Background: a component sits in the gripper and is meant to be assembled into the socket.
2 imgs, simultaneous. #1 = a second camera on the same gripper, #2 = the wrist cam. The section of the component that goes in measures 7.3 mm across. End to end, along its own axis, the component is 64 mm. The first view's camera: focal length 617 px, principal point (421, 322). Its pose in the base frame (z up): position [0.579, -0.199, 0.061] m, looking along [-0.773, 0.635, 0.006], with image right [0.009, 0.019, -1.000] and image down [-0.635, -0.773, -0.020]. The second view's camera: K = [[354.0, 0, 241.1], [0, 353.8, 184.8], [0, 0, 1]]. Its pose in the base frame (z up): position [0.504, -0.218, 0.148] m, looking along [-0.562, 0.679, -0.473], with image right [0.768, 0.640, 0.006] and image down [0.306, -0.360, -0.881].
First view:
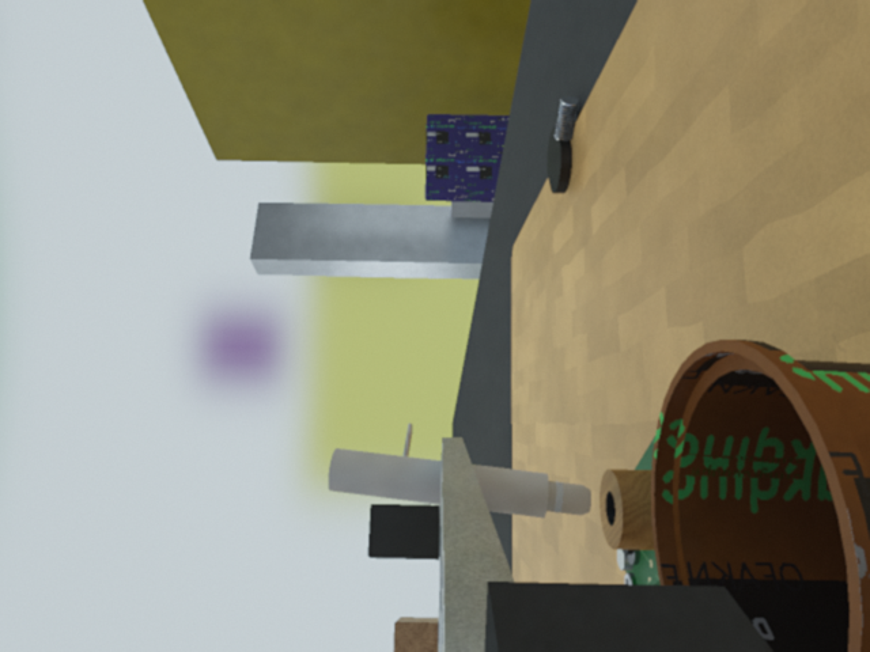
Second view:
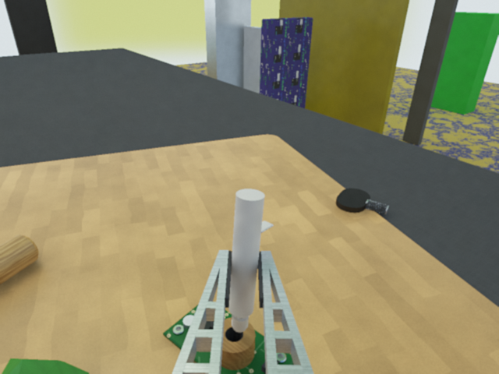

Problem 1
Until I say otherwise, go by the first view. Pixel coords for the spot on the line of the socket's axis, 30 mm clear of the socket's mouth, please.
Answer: (488, 505)
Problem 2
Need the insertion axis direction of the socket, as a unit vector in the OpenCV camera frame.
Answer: [1.00, 0.02, -0.01]
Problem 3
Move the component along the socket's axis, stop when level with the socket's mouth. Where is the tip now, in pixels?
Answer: (612, 501)
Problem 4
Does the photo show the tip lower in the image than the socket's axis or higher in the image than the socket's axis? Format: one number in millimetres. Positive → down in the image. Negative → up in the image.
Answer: -1.6
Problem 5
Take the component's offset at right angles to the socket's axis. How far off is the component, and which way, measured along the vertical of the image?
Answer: 1.6 mm toward the top
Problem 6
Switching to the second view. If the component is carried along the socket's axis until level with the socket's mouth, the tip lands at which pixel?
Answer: (239, 336)
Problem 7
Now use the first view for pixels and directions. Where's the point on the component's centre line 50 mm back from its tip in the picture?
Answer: (386, 475)
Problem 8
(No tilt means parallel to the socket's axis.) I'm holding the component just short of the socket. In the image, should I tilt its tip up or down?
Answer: Up
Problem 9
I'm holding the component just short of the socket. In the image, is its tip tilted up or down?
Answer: Down
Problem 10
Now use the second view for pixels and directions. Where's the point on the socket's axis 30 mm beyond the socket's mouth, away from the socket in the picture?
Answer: (233, 283)
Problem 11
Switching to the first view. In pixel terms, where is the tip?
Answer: (589, 501)
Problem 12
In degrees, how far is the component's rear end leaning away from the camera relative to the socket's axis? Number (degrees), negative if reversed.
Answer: 3.8
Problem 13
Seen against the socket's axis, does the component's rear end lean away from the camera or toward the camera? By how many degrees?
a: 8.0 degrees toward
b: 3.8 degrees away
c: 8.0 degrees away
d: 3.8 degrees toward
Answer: b
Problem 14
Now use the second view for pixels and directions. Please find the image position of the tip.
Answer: (239, 327)
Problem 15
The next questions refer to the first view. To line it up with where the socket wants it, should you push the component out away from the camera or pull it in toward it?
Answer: Push out
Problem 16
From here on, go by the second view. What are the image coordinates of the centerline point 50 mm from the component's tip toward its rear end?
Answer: (247, 226)
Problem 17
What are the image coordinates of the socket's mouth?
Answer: (234, 334)
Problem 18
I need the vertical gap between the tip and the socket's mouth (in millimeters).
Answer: 5.6 mm
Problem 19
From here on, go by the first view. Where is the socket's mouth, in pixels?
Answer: (610, 508)
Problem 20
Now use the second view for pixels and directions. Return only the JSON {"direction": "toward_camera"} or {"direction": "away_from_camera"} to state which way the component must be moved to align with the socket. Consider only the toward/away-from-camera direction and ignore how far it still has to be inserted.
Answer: {"direction": "away_from_camera"}
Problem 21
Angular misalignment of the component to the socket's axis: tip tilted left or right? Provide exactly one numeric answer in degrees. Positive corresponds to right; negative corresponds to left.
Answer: -3.5
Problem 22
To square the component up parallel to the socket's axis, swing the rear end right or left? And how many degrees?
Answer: Left, 3.5 degrees
